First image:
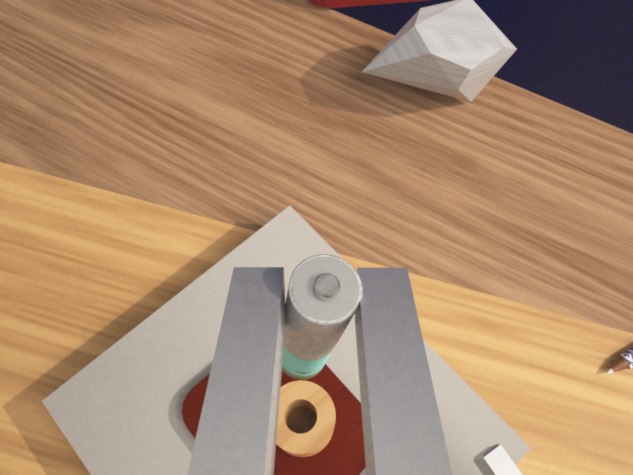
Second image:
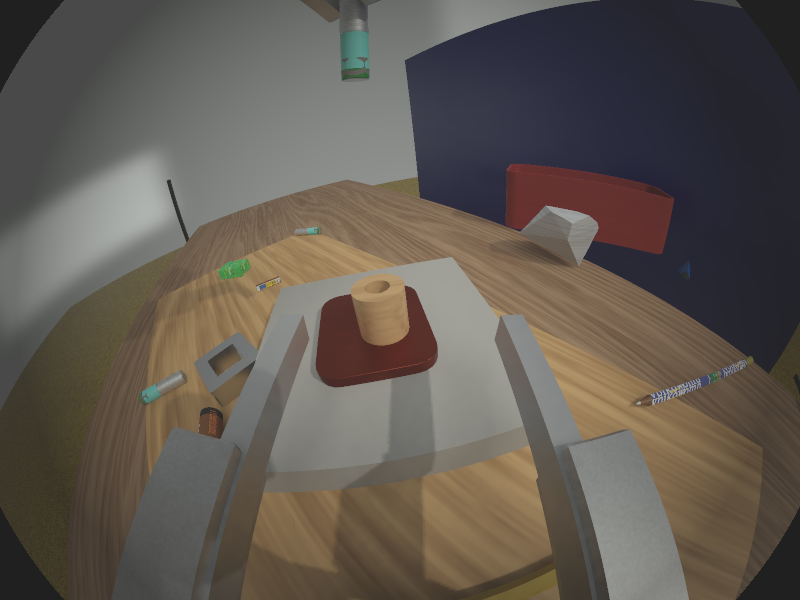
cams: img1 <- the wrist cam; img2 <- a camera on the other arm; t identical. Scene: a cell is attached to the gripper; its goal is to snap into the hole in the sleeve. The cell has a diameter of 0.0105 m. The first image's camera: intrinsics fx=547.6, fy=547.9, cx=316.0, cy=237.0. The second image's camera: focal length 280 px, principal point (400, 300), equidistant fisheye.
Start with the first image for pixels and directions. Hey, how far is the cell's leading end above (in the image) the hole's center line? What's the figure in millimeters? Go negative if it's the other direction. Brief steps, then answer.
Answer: Lower end at (301, 354), hole at (300, 416)
Gap along the axis ≈ 89.9 mm
Pushed straight in, it lands at (309, 408)
Its miss has a component of 8.2 px toward the top of the picture
Scale that way ≈ 2.89 px/mm
Offset = 8.2 / 2.89 = 2.8 mm
Answer: 2.8
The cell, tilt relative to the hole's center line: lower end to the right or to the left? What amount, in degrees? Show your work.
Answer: Lower end at (301, 354)
30 mm back along its center line: (315, 315)
If it were straight, that would be at (295, 315)
The difference has a component of 20.1 px to the right
At about 6.13 px/mm, that's 20.1 / 6.13 = 3.3 mm
Its upper end leans asin(3.3 / 30) = 6° that way, so its lower end points to the left
Answer: Left, 6 deg
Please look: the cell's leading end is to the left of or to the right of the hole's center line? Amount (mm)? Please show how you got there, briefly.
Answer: Lower end at (301, 354), hole at (300, 416)
Gap along the axis ≈ 89.9 mm
Pushed straight in, it lands at (309, 408)
Its miss has a component of 8.3 px to the right
Scale that way ≈ 2.77 px/mm
Offset = 8.3 / 2.77 = 3.0 mm
Answer: Right, 3.0 mm
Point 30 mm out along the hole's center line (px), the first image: (297, 405)
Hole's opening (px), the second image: (377, 286)
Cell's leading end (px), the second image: (355, 80)
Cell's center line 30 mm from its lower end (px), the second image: (353, 12)
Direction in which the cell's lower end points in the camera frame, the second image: [0.02, 0.80, 0.60]
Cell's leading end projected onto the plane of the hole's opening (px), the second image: (385, 285)
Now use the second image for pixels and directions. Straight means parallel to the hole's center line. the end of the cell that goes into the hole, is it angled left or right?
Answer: left
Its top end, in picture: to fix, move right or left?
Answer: left
